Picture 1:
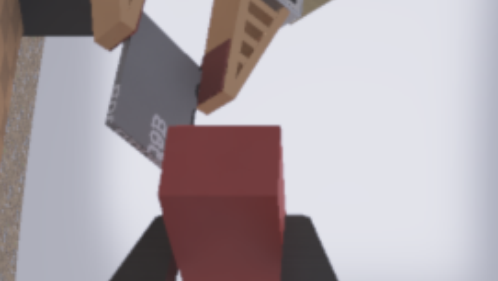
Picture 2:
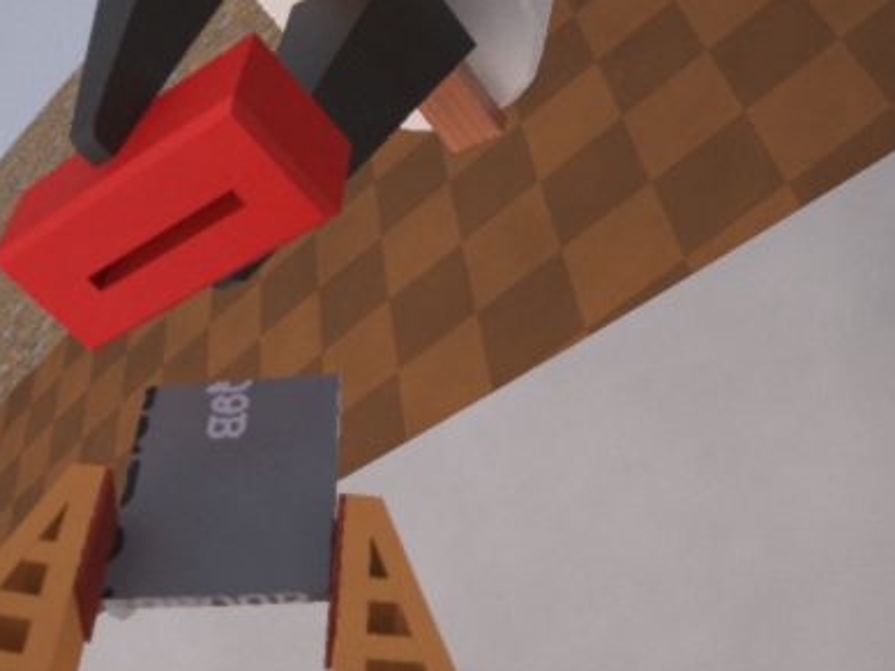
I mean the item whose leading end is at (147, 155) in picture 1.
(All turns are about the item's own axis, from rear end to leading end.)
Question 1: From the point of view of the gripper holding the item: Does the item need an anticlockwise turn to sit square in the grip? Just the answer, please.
no
